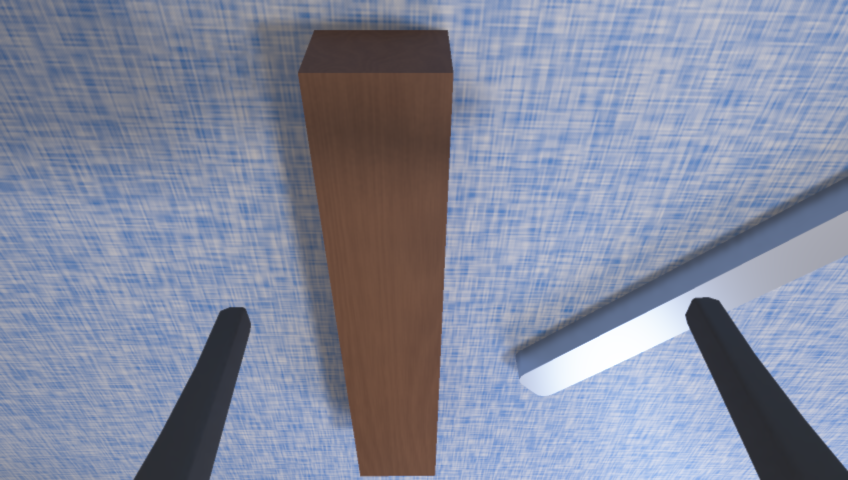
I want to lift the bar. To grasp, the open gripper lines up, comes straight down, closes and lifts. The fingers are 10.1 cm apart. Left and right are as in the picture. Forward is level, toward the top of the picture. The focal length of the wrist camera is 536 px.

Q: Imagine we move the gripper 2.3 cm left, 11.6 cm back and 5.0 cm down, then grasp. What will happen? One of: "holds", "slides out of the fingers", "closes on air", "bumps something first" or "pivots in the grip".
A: closes on air

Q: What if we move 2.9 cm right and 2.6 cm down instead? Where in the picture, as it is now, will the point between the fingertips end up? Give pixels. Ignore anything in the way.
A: [568, 235]

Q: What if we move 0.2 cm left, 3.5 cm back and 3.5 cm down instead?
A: [446, 302]
